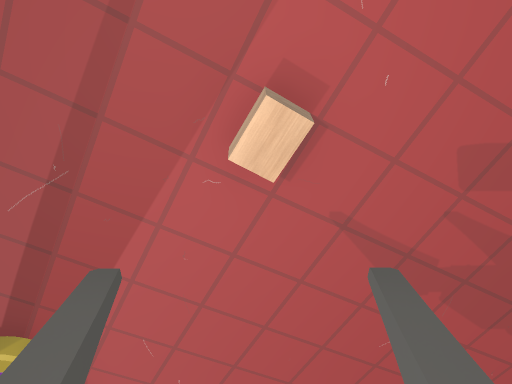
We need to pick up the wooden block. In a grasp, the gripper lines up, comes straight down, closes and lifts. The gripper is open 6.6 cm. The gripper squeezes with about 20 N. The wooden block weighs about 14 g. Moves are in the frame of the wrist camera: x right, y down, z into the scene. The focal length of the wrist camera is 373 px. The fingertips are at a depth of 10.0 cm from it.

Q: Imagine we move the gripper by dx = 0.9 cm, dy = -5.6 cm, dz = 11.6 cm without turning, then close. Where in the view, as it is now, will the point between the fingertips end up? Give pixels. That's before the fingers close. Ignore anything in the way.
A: [266, 131]

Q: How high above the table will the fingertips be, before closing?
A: 1.0 cm

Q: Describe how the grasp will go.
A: It's held firmly, and lifts cleanly.

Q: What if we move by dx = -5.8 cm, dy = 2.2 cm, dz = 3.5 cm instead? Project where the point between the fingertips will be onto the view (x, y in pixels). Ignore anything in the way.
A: [89, 311]

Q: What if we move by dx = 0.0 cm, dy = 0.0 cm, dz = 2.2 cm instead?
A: [247, 258]

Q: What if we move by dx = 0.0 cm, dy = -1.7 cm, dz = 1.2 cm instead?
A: [246, 207]

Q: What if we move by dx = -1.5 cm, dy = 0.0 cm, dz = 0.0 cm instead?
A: [187, 272]
